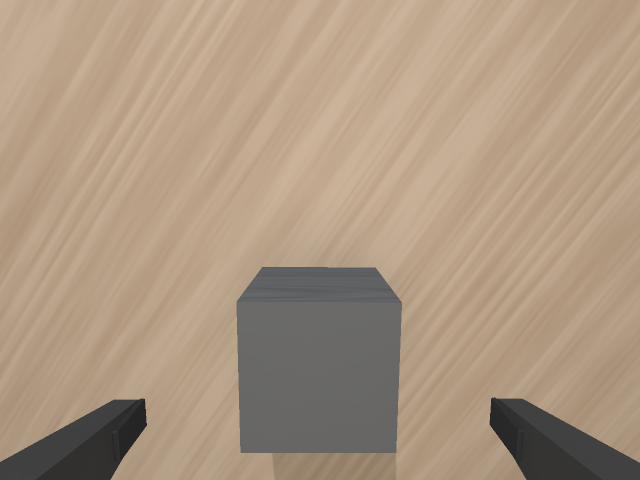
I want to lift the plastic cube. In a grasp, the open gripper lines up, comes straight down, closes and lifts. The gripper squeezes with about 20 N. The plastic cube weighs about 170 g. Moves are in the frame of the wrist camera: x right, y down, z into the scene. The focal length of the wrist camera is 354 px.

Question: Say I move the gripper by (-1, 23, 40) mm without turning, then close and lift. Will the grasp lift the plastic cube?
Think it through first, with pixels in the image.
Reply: Open fingertips: (190, 420) and (442, 419)
Their height above the table: 38 mm
Way in: clear.
The fingers overlap it by 20 mm from their tips.
Width at the pads: 57 mm
Once gripped, the pads press on it head-on.
Weight: about 170 g
Center of mass: (318, 345), 28 mm horizontally from the middle of where it's gripped
The pads can hold that.
Answer: Yes.
